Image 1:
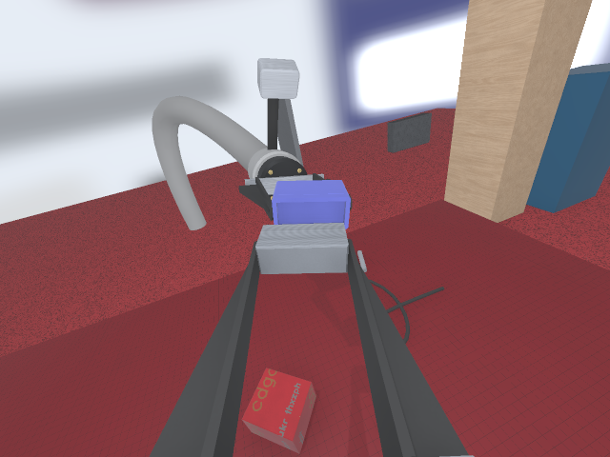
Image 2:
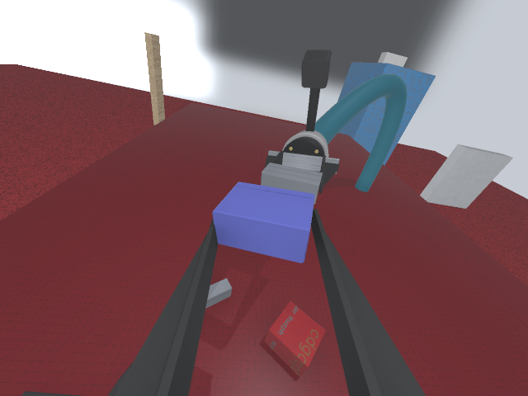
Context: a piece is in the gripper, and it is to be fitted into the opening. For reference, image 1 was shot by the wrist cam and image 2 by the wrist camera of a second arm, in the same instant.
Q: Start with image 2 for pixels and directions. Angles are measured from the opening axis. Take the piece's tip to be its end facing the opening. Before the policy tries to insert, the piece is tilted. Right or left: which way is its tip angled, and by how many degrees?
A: Left, 3 degrees
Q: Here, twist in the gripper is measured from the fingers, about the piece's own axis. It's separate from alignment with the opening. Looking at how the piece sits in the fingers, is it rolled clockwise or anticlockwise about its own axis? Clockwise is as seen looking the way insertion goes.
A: Anticlockwise
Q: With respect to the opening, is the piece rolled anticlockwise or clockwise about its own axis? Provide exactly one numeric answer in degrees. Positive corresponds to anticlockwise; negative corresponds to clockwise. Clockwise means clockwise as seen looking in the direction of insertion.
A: 2
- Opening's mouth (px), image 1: (311, 214)
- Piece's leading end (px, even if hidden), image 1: (304, 236)
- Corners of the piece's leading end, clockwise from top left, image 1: (265, 225), (342, 223), (341, 246), (269, 248)
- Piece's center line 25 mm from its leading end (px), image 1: (302, 260)
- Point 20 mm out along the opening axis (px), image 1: (312, 227)
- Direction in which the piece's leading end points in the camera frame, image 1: [0.02, -0.51, 0.86]
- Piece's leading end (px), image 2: (288, 188)
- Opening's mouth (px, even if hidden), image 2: (273, 203)
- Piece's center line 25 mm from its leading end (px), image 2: (294, 176)
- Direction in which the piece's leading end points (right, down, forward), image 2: [-0.32, 0.48, -0.82]
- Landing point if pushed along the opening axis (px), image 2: (281, 205)
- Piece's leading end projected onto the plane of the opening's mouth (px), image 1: (303, 216)
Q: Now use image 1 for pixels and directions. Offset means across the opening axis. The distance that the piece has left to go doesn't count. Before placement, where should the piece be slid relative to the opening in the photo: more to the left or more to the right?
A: It should be slid more to the right.
